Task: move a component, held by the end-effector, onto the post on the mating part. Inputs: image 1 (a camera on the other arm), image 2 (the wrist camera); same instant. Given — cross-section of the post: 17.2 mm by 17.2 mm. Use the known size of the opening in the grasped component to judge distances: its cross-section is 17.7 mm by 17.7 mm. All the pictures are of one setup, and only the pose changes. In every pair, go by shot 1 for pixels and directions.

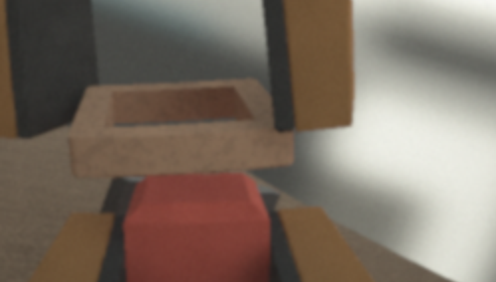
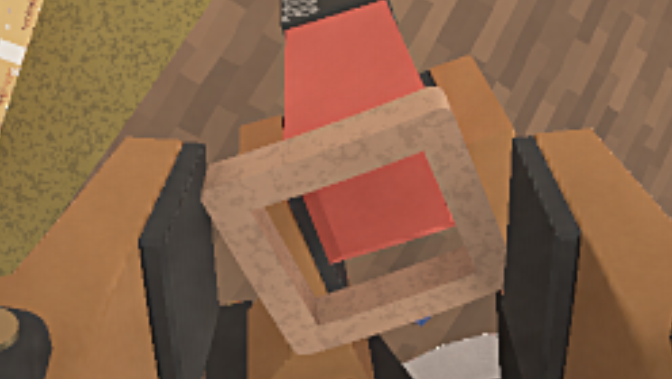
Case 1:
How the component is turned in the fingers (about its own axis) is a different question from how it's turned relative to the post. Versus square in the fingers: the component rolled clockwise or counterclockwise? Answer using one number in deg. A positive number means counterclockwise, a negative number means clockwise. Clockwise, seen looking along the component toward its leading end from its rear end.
20
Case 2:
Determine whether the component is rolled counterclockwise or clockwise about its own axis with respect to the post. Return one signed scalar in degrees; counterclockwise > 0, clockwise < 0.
4
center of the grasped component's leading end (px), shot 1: (177, 140)
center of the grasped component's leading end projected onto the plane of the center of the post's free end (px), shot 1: (179, 184)

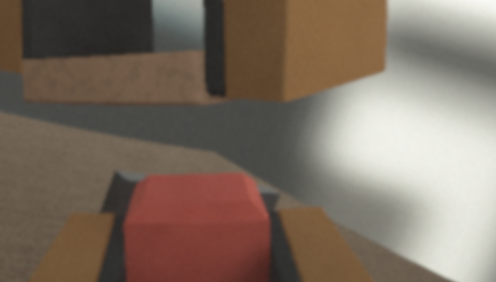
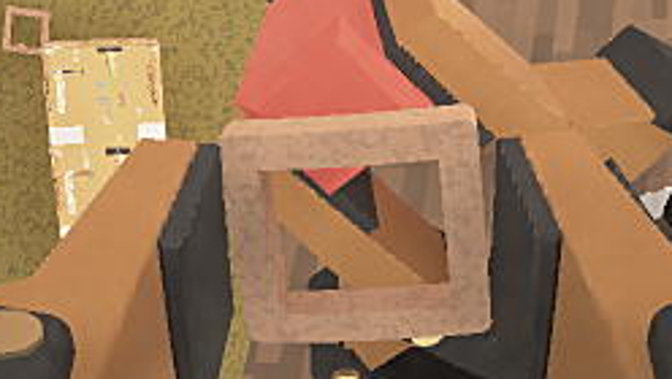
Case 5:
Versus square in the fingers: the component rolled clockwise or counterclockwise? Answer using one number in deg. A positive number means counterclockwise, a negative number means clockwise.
5
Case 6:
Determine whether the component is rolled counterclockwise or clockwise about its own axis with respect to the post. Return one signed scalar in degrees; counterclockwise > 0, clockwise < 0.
-35
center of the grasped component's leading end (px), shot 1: (174, 97)
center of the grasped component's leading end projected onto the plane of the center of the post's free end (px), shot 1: (177, 204)

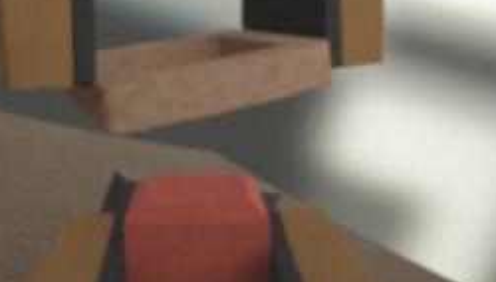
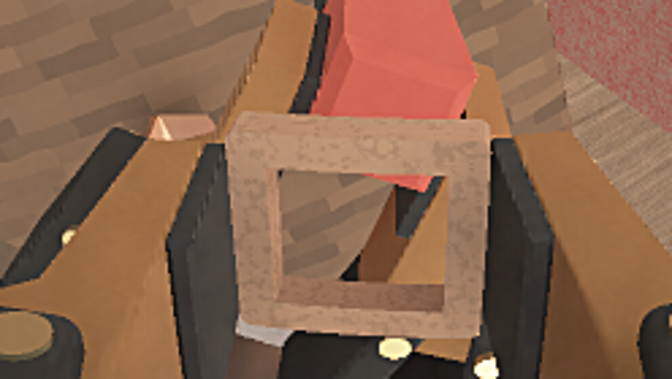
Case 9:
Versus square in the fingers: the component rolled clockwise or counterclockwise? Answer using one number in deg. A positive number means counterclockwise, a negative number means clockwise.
0
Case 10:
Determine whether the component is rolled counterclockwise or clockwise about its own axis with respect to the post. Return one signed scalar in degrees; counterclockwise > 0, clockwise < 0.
21
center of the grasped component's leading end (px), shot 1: (186, 91)
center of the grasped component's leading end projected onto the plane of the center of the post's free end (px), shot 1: (189, 201)

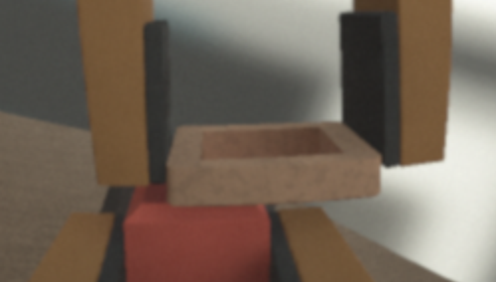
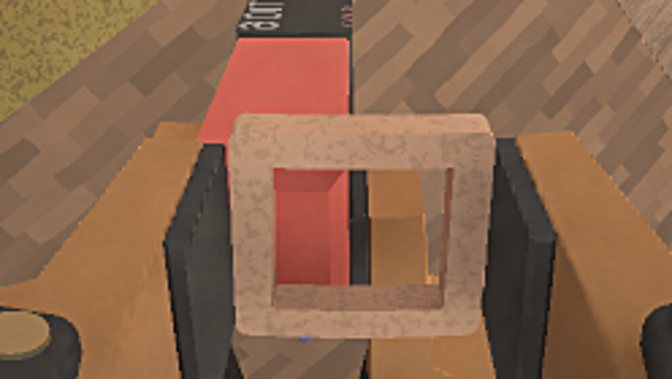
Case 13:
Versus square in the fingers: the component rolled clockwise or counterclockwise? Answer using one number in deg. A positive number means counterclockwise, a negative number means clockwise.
-2
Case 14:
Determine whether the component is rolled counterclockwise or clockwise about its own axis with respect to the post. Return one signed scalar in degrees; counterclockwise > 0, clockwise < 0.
-2
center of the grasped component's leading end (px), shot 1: (266, 176)
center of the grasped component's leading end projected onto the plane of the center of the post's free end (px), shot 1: (266, 177)
